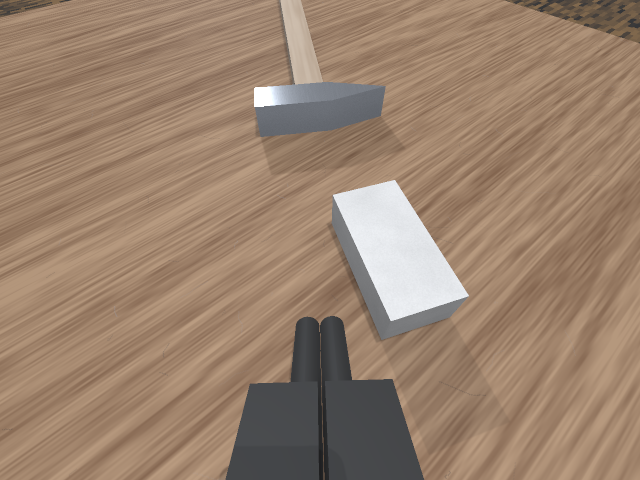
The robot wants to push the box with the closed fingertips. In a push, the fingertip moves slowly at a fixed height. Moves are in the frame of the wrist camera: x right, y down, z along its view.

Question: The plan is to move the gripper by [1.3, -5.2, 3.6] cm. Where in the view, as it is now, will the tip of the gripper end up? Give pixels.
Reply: [343, 222]

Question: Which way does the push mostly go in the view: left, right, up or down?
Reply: up

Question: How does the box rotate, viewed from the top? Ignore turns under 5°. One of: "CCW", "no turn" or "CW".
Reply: CW

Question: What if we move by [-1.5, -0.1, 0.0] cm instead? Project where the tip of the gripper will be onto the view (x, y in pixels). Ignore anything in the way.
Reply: [285, 332]

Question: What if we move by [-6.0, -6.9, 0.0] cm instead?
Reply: [182, 177]

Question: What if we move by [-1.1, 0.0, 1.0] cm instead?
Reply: [297, 329]

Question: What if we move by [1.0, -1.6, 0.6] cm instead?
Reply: [342, 296]
